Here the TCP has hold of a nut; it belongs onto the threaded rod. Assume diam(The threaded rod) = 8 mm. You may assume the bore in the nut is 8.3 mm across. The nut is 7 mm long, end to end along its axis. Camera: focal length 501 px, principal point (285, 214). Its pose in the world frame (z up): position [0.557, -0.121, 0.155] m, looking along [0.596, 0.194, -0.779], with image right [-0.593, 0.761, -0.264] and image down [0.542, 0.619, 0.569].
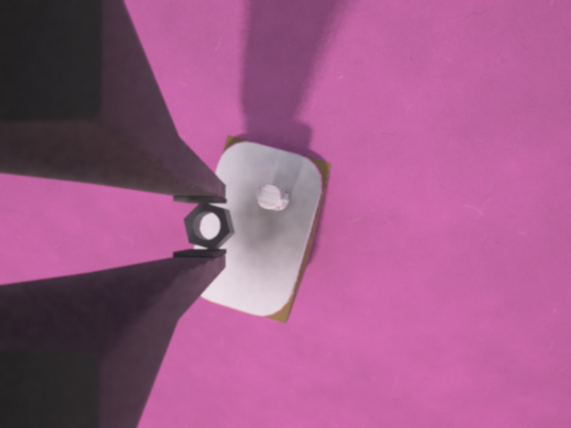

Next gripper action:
Tilt the nut's rear end 3.0° down in the image, pivoting on its leading end. Shift the nut 17.0 mm right and 9.4 mm up in the image. Then push it straight on.

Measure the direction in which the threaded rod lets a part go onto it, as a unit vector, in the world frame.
[0.53, 0.30, -0.80]

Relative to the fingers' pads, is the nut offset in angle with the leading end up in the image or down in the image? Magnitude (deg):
Down, 2.7°

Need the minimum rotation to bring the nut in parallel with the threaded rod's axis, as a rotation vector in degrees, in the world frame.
[-2, 2, -1]
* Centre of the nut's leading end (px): (212, 226)
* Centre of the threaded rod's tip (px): (268, 196)
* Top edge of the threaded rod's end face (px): (268, 183)
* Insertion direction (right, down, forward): [0.12, 0.01, 0.99]
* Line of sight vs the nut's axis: 16.0°
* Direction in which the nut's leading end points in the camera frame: [0.13, 0.06, 0.99]

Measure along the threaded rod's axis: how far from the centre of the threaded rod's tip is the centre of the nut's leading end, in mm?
Hard to tell when looking along the axis: about 0 to 5 mm. A side view would settle it.
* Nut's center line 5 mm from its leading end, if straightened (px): (208, 226)
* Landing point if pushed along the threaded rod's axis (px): (215, 226)
